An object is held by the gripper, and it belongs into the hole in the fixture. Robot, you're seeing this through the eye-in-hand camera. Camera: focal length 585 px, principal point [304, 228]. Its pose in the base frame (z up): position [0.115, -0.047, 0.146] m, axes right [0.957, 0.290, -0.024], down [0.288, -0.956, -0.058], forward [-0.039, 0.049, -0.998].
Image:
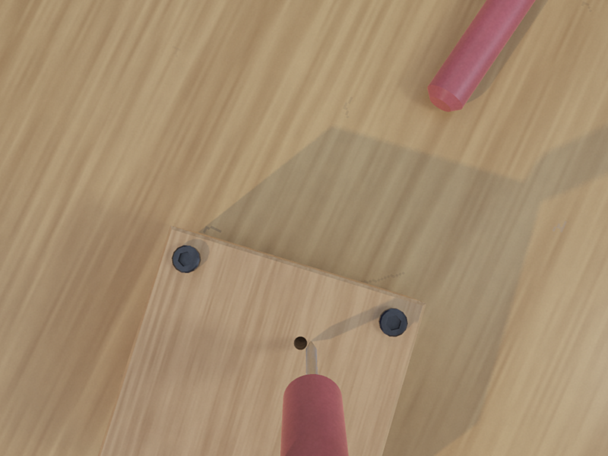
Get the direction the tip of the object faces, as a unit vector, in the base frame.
[-0.13, 0.35, -0.93]
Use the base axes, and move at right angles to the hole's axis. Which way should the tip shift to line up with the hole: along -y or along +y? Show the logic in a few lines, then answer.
Move right ≈ -2.1 mm, along [0.96, 0.29, 0.00]
Move down in the image ≈ 0.3 mm, along [0.29, -0.96, 0.00]
y: -2.1 × 0.29 + 0.3 × -0.96 = -0.9 mm
Final answer: -y
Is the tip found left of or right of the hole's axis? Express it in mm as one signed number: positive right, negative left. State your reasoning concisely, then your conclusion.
Tip at [310, 341], hole at [300, 343]
Gap along the axis ≈ 0.2 mm
Pushed straight in, it lands at [310, 341]
Its miss has a component of 10.4 px right
Scale that way ≈ 5.01 px/mm
Offset = 10.4 / 5.01 = 2.1 mm
Final answer: +2.1
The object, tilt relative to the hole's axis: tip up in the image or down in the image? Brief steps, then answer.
Tip at [310, 341]
30 mm back along its center line: [313, 441]
If it were straight, that would be at [308, 369]
The difference has a component of 75.8 px down in the image
At about 6.81 px/mm, that's 75.8 / 6.81 = 11.1 mm
Its tail end leans asin(11.1 / 30) = 22° that way, so its tip points up in the image
Final answer: up
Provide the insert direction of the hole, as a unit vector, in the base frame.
[0.00, 0.00, -1.00]
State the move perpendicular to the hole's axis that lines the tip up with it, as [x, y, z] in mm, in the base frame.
[-1.9, -0.9, 0.0]
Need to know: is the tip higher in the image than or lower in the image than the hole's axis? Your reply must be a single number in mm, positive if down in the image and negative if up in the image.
-0.3
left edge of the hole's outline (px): [293, 343]
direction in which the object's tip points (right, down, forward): [0.00, -0.32, 0.95]
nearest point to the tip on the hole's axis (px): [300, 343]
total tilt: 22°
